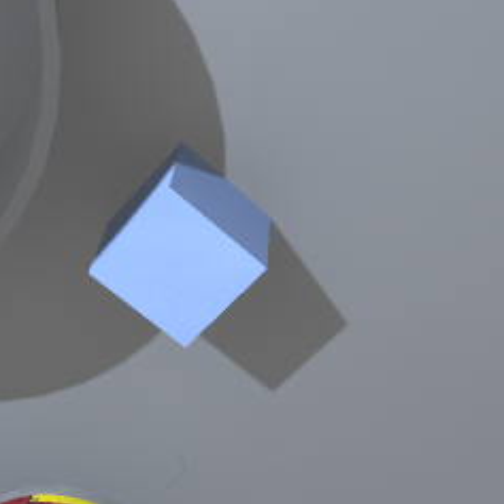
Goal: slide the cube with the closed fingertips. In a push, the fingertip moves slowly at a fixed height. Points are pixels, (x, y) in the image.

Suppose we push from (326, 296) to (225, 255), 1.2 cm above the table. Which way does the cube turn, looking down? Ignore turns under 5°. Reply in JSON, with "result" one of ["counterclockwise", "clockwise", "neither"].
{"result": "neither"}
